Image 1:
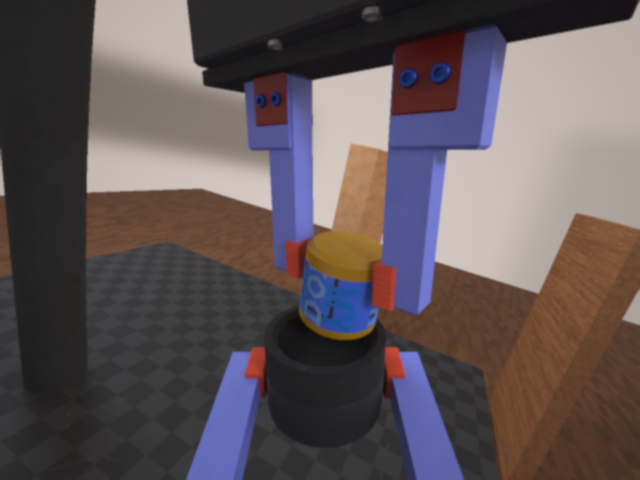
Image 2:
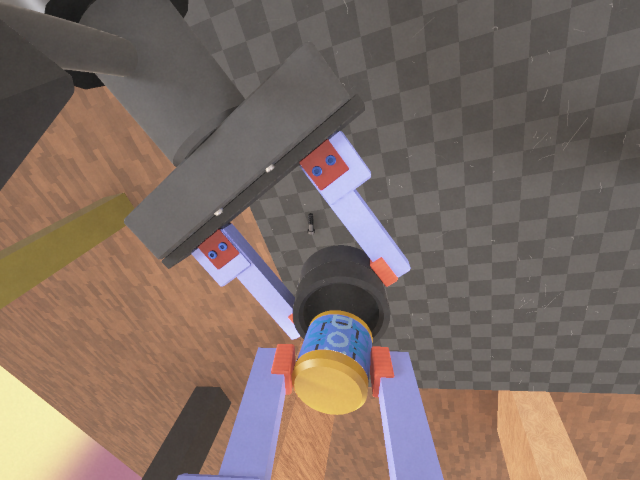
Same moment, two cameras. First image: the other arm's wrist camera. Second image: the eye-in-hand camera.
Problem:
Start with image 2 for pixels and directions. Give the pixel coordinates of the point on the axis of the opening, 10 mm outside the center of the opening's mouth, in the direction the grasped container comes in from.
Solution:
(341, 332)
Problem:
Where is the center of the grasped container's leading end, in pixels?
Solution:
(340, 333)
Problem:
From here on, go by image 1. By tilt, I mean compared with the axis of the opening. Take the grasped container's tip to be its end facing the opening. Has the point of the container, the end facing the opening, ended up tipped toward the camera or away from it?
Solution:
Away from it
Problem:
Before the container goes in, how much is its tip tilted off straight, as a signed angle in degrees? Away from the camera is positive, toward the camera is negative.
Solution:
+6°
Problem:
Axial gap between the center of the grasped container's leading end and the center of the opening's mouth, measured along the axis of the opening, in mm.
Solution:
2.5 mm
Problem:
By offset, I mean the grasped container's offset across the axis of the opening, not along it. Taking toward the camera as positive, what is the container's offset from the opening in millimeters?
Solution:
-6.1 mm
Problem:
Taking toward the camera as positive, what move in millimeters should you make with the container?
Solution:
6.1 mm
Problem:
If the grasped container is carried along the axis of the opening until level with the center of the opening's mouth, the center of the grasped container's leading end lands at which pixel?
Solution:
(336, 322)
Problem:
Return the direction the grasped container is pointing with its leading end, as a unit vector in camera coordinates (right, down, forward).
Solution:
[-0.14, 0.91, 0.38]
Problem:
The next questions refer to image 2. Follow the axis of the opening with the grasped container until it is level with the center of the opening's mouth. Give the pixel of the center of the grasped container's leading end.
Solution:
(340, 329)
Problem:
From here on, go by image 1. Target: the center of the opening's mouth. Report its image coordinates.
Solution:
(325, 330)
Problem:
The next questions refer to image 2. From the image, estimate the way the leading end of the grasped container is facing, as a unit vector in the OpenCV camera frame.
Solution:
[0.21, -0.43, 0.88]
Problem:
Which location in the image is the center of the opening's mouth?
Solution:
(340, 317)
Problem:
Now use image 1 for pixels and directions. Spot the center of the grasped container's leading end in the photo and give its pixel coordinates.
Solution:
(336, 317)
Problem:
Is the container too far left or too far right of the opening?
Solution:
right
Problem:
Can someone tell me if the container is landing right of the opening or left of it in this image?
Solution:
It's landing right of it.
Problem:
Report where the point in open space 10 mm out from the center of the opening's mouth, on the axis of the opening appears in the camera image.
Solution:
(325, 308)
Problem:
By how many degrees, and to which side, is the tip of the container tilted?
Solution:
8° to the left
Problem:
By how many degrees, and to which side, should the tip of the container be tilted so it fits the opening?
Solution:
8° to the right
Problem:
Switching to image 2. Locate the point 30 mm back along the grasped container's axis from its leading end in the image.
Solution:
(328, 385)
